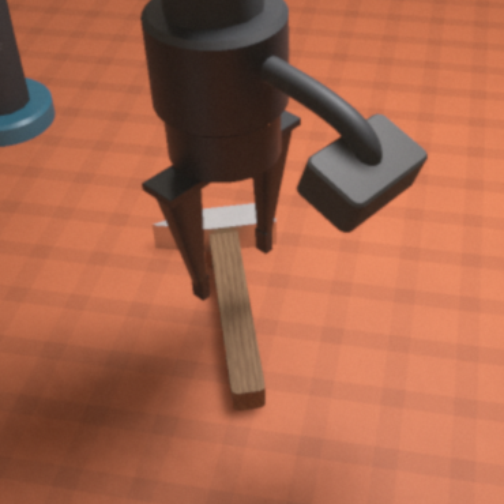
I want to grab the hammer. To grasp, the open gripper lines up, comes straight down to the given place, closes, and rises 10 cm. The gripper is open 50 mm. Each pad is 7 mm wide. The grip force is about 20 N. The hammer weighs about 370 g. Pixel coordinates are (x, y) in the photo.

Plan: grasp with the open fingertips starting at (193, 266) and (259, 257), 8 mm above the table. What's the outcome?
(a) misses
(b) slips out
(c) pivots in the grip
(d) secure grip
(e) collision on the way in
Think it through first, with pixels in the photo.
Way in: clear.
The fingers overlap it by 10 mm from their tips.
Width at the pads: 20 mm
Once gripped, the pads press on it head-on.
Weight: about 370 g
Center of mass: (227, 236), 25 mm horizontally from the middle of where it's gripped
The pads can hold that.
Answer: d
